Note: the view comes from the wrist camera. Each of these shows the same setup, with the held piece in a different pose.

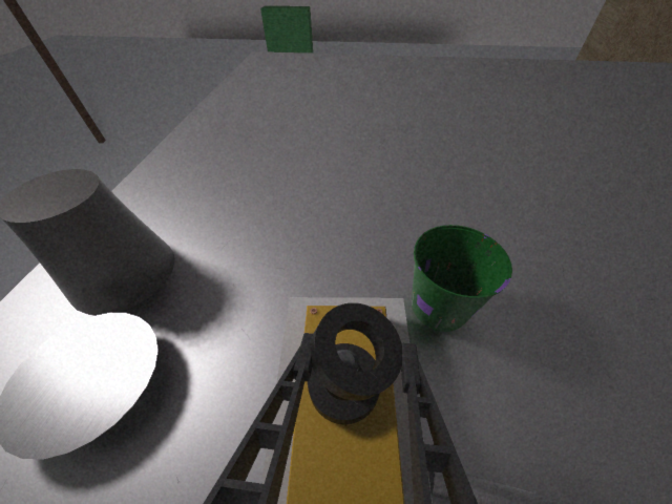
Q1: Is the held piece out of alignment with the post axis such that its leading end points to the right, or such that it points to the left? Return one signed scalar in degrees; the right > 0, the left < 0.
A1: -17
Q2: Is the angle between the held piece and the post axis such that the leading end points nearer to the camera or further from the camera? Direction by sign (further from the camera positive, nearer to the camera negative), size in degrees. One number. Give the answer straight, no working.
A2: 4
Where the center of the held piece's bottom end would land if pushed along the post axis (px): [352, 360]
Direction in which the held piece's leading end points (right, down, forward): [-0.29, 0.57, 0.77]

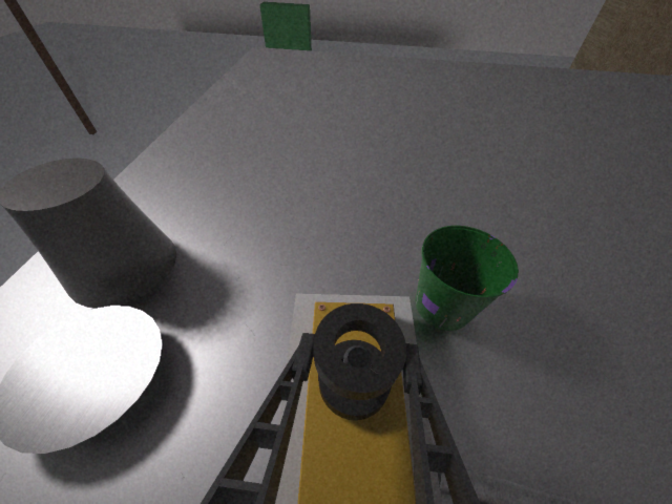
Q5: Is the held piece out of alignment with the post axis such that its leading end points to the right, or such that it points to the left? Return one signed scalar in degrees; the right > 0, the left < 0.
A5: -2
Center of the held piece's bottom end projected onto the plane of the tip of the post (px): [356, 360]
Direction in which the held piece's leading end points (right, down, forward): [-0.07, 0.65, 0.75]

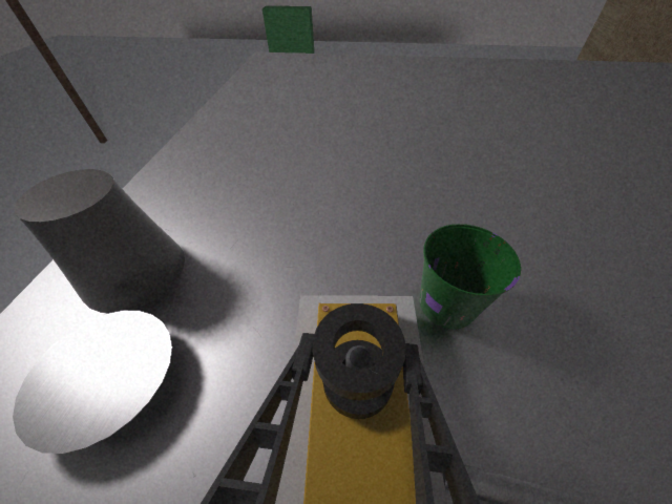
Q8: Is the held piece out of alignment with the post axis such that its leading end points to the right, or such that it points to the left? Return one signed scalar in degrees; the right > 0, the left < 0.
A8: 0
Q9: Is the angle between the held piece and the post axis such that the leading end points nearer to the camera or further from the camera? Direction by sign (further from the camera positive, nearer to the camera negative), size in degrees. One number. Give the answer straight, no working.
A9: 0
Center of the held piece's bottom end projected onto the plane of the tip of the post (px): [357, 362]
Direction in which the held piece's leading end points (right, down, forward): [0.01, 0.65, 0.76]

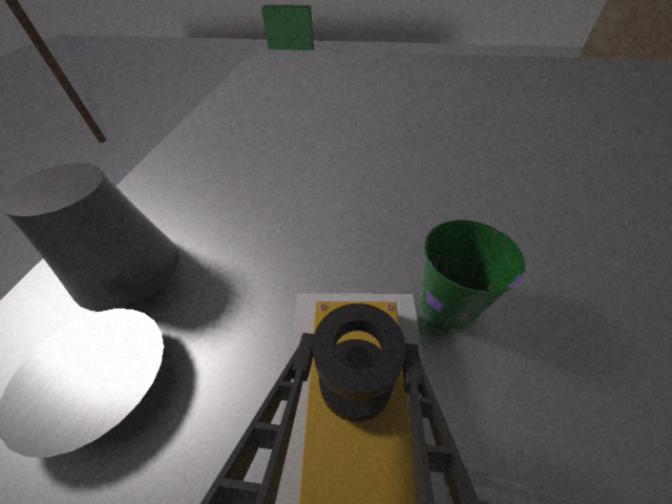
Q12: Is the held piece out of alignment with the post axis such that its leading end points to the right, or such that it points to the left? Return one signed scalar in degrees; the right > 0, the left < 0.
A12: 0
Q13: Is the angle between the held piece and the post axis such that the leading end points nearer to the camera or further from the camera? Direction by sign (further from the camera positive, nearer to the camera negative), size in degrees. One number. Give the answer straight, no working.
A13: 0
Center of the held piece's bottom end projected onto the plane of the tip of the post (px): [357, 357]
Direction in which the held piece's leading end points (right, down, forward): [0.01, 0.66, 0.76]

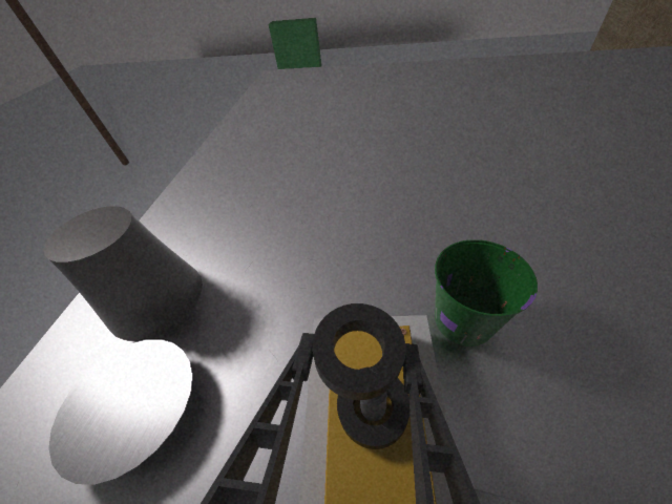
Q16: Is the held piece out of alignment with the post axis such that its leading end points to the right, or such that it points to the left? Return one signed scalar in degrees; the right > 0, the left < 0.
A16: -4
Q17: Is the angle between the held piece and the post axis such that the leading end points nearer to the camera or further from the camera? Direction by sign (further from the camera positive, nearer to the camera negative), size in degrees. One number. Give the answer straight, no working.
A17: 1
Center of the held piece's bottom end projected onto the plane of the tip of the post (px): [359, 371]
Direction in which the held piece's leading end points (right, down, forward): [0.01, 0.66, 0.76]

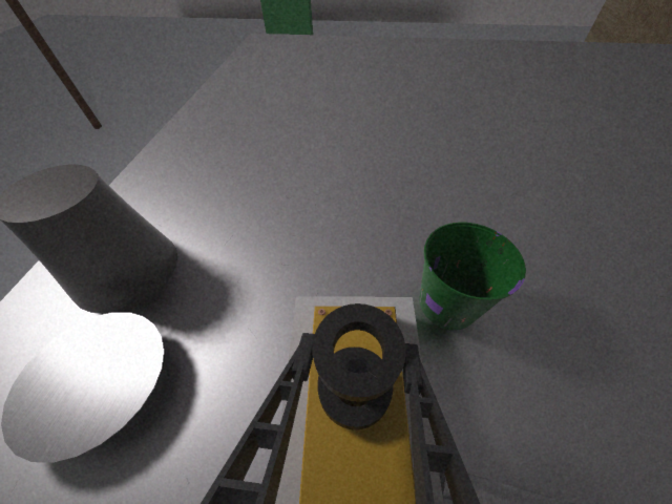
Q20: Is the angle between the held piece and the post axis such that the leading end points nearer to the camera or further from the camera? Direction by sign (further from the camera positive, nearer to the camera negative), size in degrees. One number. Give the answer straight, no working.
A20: 3
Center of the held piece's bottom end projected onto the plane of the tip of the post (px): [357, 359]
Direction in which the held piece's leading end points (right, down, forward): [0.01, 0.58, 0.82]

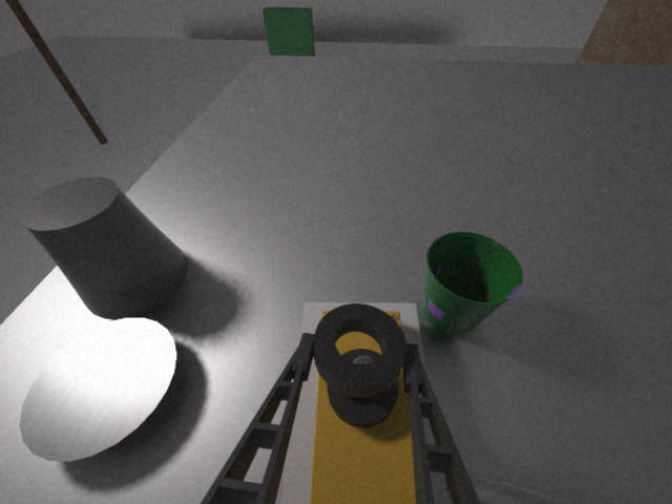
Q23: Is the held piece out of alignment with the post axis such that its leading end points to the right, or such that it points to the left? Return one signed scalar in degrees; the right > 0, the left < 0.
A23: -4
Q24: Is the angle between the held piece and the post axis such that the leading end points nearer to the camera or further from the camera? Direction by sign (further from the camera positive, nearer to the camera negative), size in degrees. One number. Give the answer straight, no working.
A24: -8
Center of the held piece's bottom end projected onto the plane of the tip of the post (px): [356, 366]
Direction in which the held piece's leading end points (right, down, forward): [-0.08, 0.74, 0.67]
